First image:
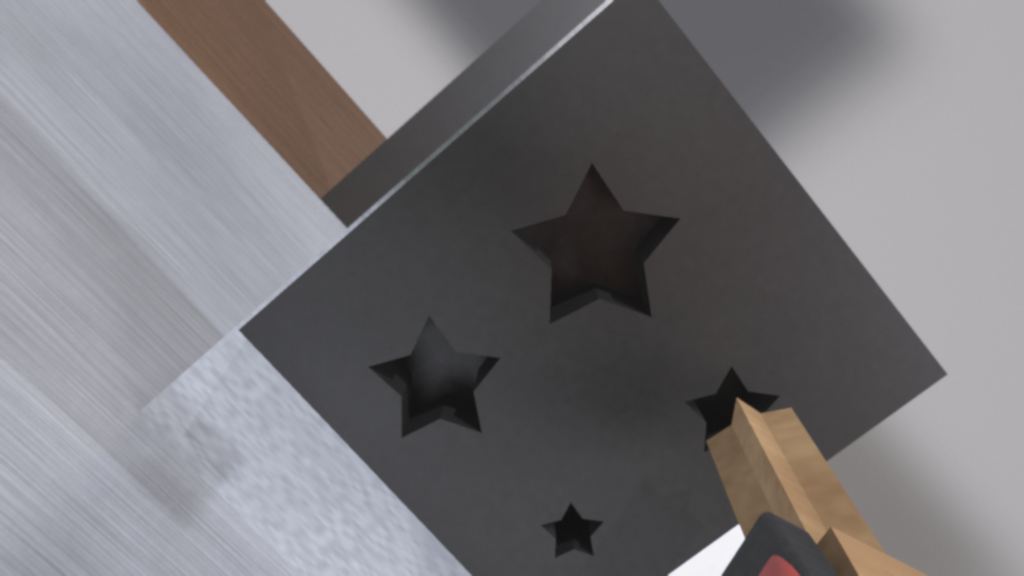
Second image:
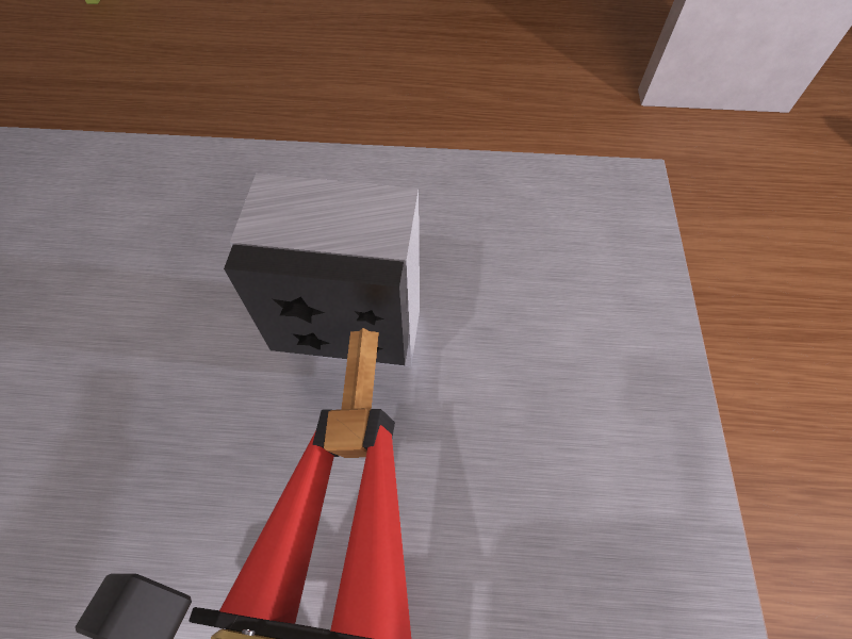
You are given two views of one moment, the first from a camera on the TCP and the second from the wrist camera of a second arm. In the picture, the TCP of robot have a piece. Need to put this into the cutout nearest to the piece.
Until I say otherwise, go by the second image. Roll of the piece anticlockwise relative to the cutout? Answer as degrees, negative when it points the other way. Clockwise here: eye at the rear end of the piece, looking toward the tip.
21
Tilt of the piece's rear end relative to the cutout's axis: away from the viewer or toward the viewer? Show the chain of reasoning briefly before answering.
If it were straight, the piece would be seen about 63° from end-on
It's seen about 67° from end-on
Its rear end leans 67 - 63 = 4° away from the viewer, so its tip points toward the viewer
Answer: away
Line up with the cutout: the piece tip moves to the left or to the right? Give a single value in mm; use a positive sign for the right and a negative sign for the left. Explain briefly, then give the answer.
Tip at (365, 333), cutout at (368, 317)
Gap along the axis ≈ 10.8 mm
Pushed straight in, it lands at (368, 316)
Its miss has a component of 0.6 px to the right
Scale that way ≈ 1.82 px/mm
Offset = 0.6 / 1.82 = 0.3 mm
Answer: -0.3
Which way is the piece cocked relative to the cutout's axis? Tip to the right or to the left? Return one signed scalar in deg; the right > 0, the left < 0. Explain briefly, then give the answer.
Tip at (365, 333)
50 mm back along its center line: (355, 424)
If it were straight, that would be at (347, 422)
The difference has a component of 8.3 px to the right
At about 2.01 px/mm, that's 8.3 / 2.01 = 4.1 mm
Its rear end leans asin(4.1 / 50) = 5° that way, so its tip points to the left
Answer: -5
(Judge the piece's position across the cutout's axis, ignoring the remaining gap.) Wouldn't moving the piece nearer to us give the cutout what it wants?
No
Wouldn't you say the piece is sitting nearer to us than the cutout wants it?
Yes
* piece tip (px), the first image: (753, 436)
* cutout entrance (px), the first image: (732, 413)
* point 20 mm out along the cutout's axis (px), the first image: (763, 460)
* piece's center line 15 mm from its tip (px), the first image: (778, 484)
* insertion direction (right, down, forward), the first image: [0.02, -0.22, 0.97]
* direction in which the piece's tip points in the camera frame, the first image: [0.03, -0.32, 0.95]
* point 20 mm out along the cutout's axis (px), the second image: (361, 349)
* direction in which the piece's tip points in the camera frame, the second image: [0.05, -0.90, 0.43]
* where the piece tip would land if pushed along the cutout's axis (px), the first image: (737, 412)
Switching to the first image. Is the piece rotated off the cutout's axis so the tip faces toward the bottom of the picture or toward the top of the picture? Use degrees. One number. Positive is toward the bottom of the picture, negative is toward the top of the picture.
-6
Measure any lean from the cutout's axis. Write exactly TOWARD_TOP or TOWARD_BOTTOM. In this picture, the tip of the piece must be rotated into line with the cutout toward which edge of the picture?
TOWARD_BOTTOM
